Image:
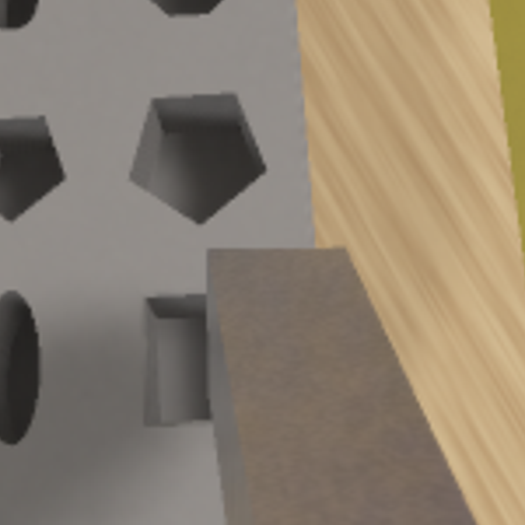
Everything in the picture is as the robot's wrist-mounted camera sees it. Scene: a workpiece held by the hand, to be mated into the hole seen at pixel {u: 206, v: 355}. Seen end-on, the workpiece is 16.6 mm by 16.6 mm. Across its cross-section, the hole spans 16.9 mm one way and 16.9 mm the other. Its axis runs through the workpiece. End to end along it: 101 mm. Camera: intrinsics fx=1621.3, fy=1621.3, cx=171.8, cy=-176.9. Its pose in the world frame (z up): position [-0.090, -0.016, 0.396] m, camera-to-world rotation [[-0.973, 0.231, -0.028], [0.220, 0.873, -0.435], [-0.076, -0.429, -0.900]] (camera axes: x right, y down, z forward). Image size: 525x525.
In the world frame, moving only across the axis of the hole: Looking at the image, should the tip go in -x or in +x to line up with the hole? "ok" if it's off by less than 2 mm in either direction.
+x
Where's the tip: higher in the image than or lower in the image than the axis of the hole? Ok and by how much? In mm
0 mm
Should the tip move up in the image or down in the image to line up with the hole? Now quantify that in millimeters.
0 mm
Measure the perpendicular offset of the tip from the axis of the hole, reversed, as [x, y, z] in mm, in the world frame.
[10.0, -2.5, 0.0]
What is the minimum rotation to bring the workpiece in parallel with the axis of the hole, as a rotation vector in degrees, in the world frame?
[27, 0, 0]
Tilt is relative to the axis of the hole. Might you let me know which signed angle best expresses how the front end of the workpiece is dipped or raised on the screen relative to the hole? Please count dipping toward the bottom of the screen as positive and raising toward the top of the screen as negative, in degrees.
-27°
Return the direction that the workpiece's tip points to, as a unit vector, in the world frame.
[-0.01, -0.46, -0.89]
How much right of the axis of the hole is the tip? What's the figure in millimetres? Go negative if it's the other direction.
10
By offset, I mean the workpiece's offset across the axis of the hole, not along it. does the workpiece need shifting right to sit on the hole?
no
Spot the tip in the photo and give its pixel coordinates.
[276, 317]
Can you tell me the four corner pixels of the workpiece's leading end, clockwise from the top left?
[206, 249], [345, 247], [346, 385], [207, 387]
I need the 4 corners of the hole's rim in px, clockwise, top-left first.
[144, 296], [263, 289], [271, 416], [148, 422]
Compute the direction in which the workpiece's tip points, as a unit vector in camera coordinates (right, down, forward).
[-0.03, -0.02, 1.00]
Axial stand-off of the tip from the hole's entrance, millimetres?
Unclear when looking along the axis: probably 15 to 40 mm. A side view would help.
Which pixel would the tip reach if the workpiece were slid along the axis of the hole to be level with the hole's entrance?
[281, 356]
